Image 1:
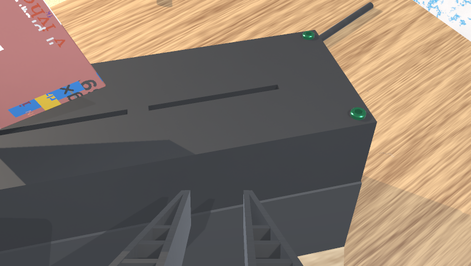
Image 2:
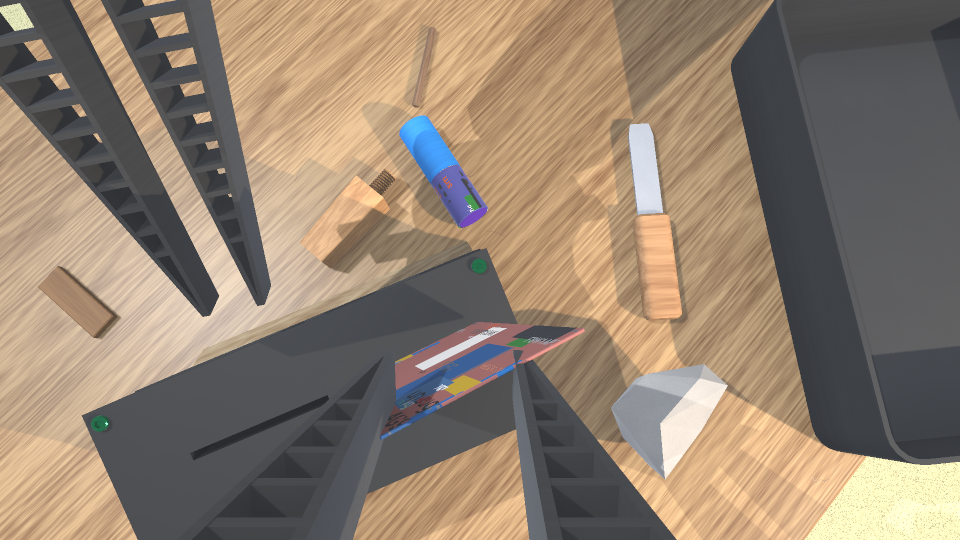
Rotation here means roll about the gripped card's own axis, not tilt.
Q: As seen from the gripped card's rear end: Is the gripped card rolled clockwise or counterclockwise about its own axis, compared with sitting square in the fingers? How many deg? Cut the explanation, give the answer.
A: counterclockwise, 25 deg
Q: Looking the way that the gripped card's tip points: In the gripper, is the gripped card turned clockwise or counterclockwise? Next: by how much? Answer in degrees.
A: counterclockwise, 25 deg
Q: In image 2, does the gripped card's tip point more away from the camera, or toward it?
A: away
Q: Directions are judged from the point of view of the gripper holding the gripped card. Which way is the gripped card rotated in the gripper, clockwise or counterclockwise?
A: counterclockwise
